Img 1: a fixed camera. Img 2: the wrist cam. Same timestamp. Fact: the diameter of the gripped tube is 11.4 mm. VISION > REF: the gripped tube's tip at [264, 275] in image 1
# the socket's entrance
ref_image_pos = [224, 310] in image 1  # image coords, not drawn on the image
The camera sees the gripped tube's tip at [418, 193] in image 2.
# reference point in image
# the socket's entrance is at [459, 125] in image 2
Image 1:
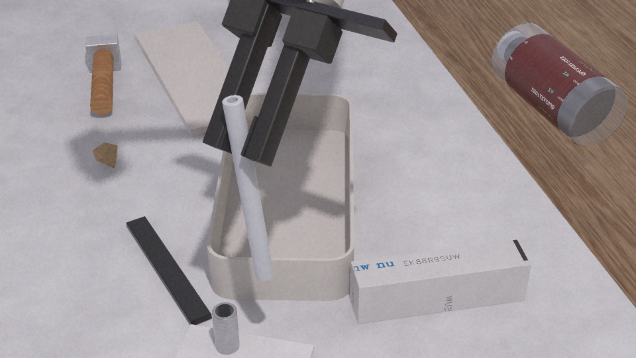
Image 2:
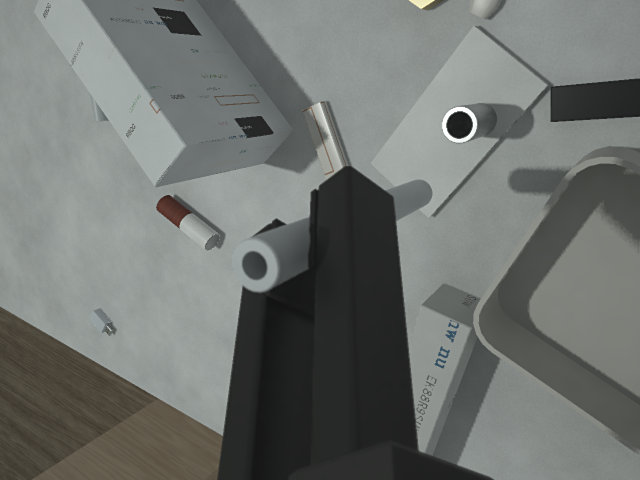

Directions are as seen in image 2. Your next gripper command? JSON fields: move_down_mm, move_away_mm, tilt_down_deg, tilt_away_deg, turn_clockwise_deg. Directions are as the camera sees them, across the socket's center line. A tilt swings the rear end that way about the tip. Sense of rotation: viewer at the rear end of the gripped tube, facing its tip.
{"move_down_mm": -20.8, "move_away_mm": -16.5, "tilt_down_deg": 1, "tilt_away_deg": 7, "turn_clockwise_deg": 0}
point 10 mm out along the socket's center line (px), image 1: [223, 299]
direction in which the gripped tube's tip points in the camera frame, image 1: [0.11, 0.83, 0.55]
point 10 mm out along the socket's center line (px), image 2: [451, 126]
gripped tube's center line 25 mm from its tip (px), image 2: [400, 201]
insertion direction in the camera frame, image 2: [0.52, -0.25, 0.81]
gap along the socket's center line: 26 mm
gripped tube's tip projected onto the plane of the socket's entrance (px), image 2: [440, 182]
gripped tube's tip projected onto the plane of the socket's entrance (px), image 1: [266, 305]
